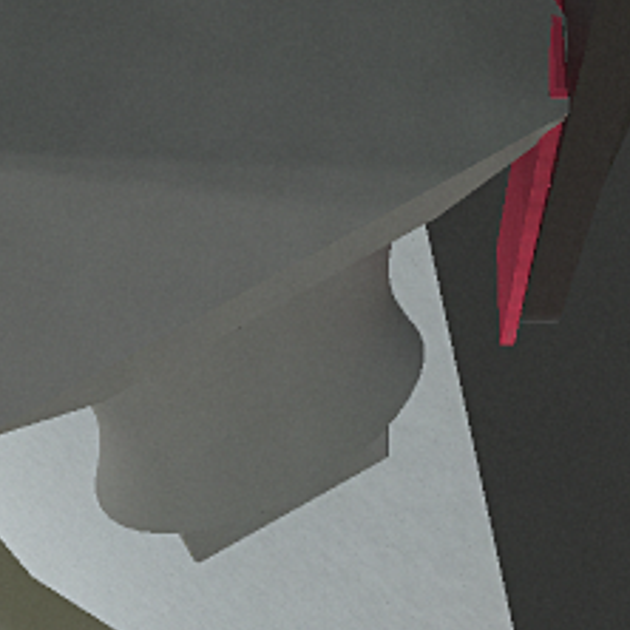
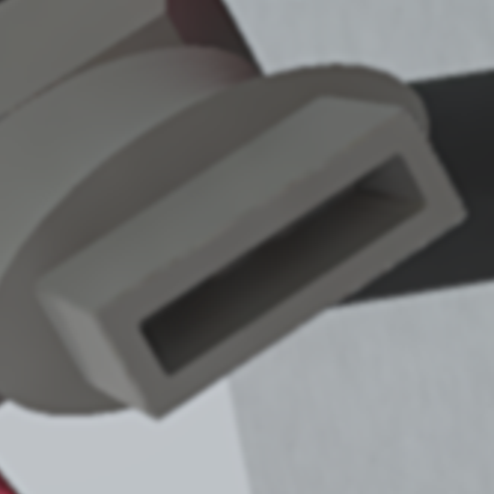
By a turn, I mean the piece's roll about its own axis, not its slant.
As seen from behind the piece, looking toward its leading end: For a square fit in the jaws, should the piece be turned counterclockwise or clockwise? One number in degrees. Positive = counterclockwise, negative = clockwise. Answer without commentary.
-29.7

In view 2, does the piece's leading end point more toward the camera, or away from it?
Toward

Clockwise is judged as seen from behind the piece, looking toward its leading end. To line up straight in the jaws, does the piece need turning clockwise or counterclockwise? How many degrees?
Clockwise, 29.7°

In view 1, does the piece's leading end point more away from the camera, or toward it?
Away

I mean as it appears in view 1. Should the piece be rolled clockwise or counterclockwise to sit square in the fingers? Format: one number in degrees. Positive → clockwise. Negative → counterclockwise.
29.7

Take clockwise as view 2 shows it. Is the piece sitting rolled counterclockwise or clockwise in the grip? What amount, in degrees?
Clockwise, 29.7°
